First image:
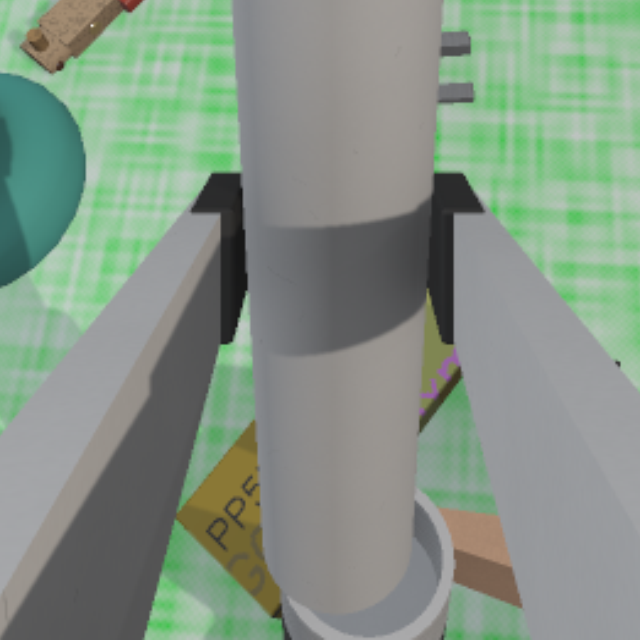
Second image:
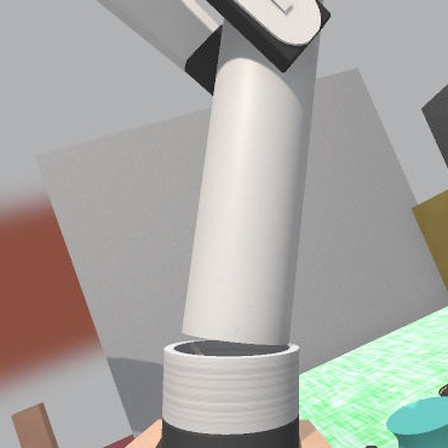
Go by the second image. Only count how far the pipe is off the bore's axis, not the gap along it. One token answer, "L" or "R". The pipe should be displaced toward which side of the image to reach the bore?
L
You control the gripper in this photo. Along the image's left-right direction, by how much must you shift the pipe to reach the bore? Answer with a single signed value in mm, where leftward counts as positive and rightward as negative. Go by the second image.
+1 mm
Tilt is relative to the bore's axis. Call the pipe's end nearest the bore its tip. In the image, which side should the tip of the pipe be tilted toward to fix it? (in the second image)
Right
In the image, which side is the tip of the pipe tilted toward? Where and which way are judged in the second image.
Left
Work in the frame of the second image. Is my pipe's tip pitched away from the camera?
No.
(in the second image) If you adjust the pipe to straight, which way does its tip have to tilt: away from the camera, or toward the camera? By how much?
Away from the camera, 1.8 degrees
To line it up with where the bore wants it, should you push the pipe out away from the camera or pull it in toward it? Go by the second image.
Pull in
